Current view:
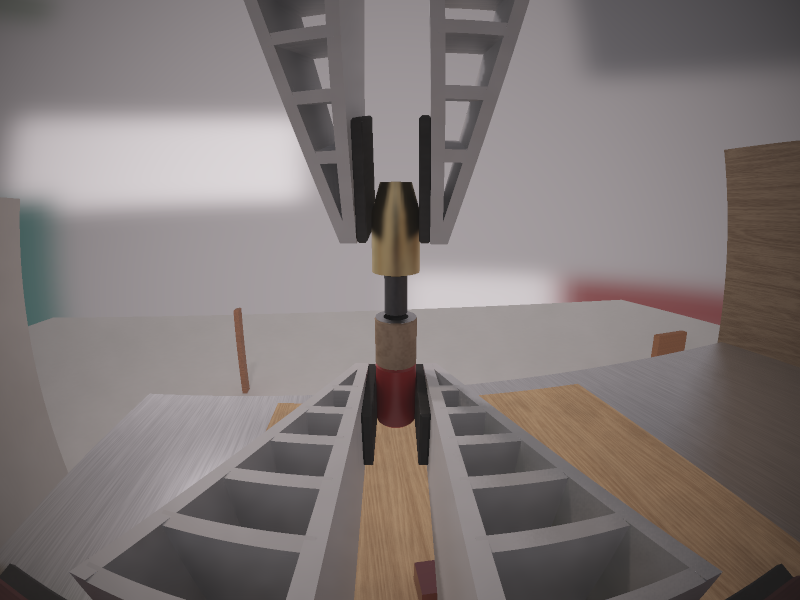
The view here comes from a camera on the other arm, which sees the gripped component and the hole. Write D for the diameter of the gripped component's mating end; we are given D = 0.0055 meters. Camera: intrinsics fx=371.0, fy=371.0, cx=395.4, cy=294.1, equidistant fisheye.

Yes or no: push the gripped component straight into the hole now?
Yes. It's lined up and straight, so guide it straight in.
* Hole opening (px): (395, 316)
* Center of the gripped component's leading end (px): (395, 315)
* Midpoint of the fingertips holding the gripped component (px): (395, 232)
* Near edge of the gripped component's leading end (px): (395, 317)
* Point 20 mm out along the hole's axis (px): (395, 234)
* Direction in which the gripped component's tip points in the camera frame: [0.00, 0.96, 0.28]

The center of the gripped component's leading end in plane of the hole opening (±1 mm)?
Yes
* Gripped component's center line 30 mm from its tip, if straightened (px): (395, 189)
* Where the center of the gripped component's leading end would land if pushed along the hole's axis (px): (395, 316)
